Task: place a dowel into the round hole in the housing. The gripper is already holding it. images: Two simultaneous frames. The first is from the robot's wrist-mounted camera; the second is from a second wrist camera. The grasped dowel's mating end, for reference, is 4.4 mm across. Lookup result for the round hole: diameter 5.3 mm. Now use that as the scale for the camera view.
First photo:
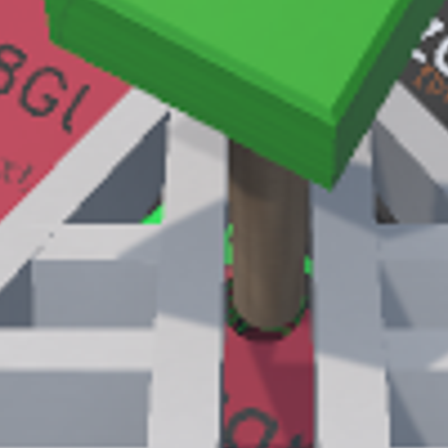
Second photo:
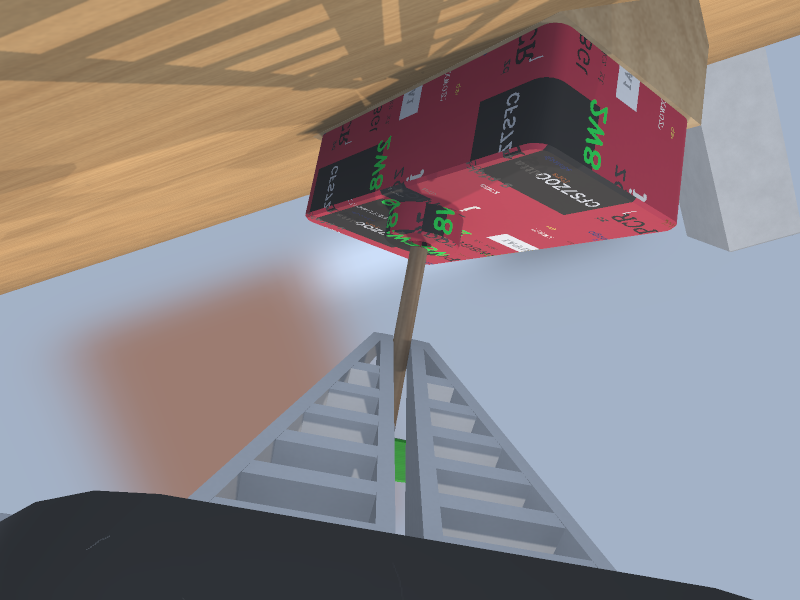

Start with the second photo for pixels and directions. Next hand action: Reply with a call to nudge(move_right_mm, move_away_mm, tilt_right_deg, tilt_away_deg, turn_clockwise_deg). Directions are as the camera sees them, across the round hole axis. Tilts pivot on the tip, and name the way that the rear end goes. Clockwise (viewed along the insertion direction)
nudge(0.3, 0.0, 0, 0, 0)
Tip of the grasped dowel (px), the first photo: (268, 295)
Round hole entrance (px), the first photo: (263, 301)
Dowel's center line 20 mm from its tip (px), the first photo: (268, 184)
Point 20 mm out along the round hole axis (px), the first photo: (263, 192)
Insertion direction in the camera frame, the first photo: [0.00, 0.43, 0.90]
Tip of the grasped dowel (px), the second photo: (419, 248)
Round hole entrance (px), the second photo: (421, 244)
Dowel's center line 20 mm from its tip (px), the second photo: (404, 326)
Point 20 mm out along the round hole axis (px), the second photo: (406, 322)
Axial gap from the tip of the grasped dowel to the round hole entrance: 1 mm
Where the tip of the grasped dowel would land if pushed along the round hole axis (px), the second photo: (420, 244)
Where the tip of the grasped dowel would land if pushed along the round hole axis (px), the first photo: (268, 301)
